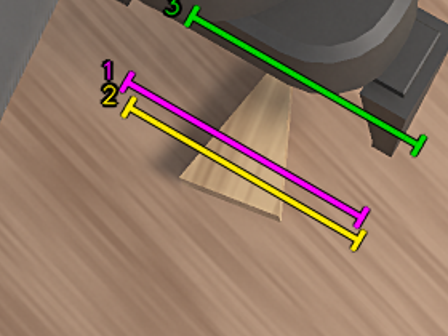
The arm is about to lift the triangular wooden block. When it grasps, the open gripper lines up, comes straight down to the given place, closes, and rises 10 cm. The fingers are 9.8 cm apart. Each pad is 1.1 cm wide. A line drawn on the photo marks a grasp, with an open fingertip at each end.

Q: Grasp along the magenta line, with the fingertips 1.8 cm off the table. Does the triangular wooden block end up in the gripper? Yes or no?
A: No
